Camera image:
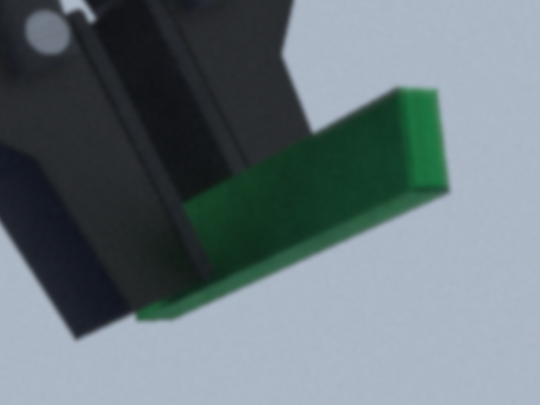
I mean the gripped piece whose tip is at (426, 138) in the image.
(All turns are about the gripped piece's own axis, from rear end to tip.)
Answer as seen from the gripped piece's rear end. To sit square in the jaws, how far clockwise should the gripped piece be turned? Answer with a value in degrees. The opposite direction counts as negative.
+24
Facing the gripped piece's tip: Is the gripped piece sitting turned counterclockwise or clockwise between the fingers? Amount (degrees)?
24° clockwise
